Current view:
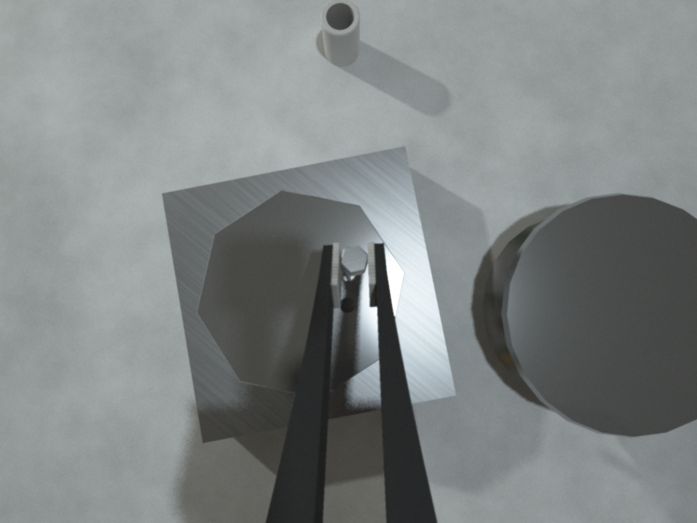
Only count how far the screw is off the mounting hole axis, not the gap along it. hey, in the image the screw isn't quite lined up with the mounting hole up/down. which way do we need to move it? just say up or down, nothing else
down

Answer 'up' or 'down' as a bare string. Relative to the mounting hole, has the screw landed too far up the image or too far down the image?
up

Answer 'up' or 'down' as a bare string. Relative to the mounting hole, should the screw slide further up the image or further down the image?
down

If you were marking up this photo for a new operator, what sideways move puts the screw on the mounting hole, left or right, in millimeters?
Left, 1.1 mm

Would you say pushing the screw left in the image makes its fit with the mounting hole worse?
No

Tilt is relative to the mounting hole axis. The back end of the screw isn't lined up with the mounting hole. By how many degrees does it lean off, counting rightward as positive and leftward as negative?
+5°

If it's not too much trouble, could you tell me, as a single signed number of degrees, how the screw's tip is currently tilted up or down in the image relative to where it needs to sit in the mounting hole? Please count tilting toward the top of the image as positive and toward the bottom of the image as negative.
-9°

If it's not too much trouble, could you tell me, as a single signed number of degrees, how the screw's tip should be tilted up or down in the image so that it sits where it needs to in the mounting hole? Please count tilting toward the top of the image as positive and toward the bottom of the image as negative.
+9°
